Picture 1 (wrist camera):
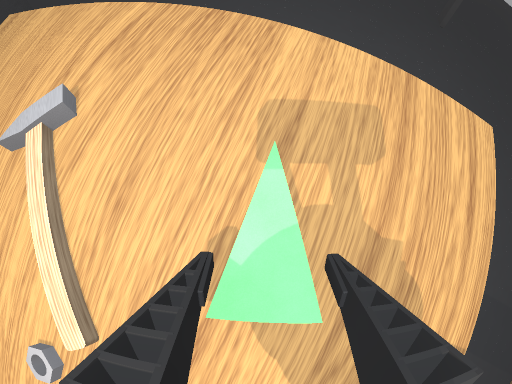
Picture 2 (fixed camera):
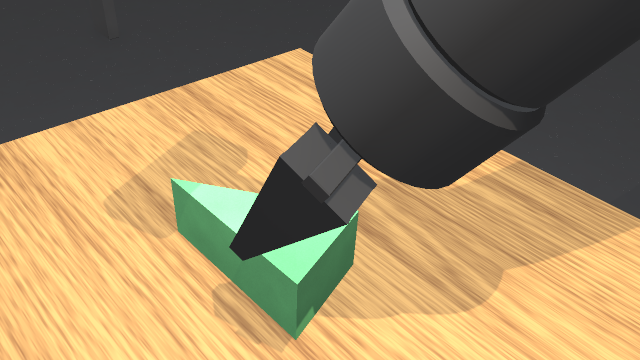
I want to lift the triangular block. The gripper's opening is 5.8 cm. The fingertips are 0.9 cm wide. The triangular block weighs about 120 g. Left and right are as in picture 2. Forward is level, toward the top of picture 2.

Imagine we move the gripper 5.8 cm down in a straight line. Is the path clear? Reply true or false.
false
